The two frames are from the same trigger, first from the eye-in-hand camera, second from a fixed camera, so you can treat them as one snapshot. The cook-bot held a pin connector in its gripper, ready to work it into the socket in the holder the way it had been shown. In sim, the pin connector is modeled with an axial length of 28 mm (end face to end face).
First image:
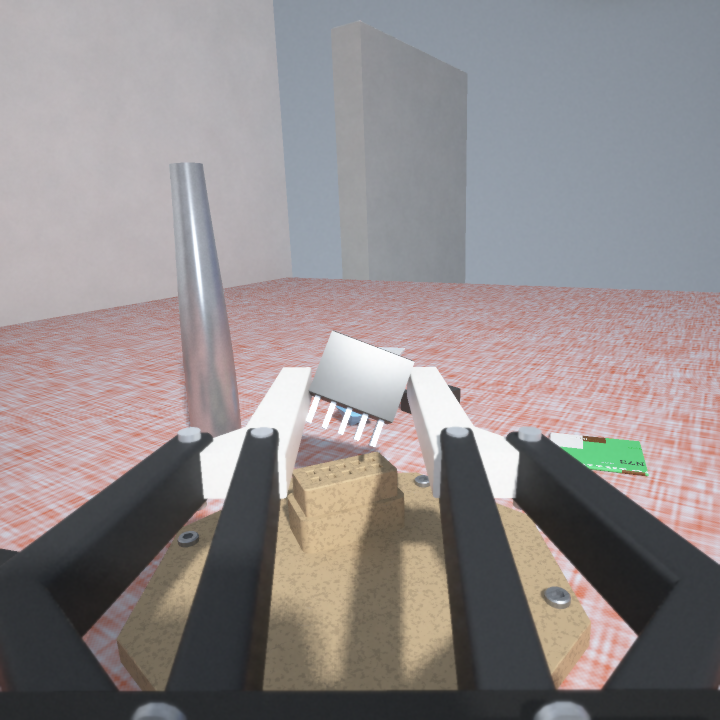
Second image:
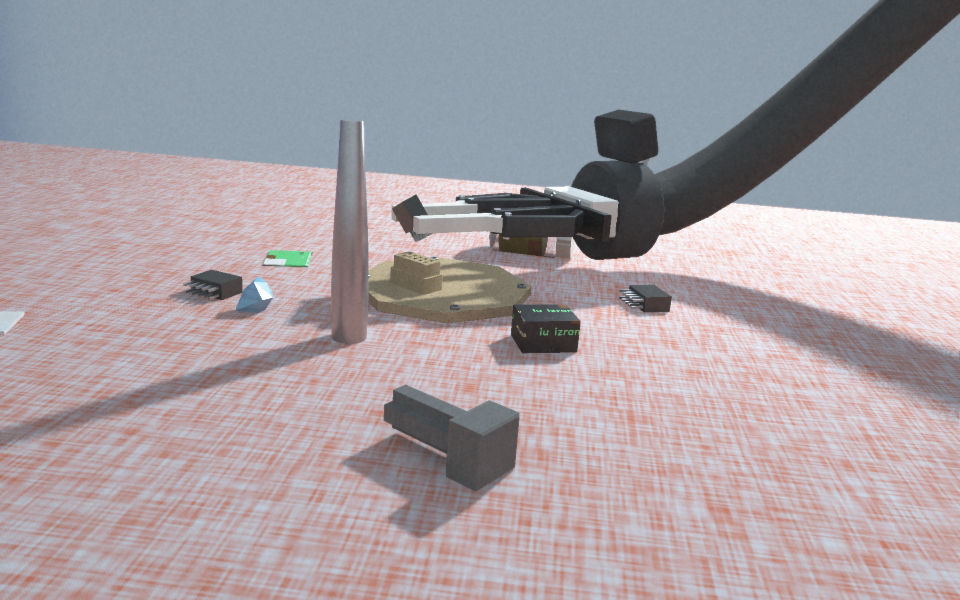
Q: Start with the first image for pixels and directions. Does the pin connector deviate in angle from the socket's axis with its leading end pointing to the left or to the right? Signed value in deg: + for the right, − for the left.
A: -24

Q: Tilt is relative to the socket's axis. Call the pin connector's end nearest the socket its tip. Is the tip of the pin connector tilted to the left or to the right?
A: The tip is tilted to the left.

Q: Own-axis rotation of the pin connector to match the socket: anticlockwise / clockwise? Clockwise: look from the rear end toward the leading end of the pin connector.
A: Anticlockwise

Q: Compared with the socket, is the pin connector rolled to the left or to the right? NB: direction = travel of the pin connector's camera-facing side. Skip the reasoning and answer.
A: Left

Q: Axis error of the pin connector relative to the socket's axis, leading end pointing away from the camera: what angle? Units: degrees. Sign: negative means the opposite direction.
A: -25

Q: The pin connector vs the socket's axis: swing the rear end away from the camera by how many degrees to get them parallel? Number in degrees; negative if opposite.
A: -25

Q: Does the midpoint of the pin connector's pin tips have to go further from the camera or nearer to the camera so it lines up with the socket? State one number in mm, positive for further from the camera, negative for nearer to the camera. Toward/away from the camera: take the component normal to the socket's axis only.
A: +4.2
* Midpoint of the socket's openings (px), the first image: (344, 469)
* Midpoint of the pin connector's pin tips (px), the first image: (339, 434)
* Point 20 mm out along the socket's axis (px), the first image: (341, 409)
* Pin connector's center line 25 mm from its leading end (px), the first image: (368, 357)
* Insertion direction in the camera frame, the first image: [0.04, 0.97, 0.26]
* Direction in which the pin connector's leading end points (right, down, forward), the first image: [-0.35, 0.92, -0.17]
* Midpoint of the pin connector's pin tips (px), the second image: (424, 238)
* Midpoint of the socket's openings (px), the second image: (417, 257)
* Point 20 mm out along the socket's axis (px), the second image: (418, 229)
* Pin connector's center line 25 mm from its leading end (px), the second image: (405, 205)
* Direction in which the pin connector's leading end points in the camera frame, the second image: [0.48, 0.87, 0.13]
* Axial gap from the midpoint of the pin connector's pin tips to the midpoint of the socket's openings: 13.7 mm
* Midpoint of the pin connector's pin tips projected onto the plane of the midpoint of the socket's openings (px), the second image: (423, 257)
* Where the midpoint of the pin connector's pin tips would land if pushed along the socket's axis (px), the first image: (342, 475)

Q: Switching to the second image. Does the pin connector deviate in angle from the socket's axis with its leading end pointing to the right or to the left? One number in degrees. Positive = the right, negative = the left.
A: +32
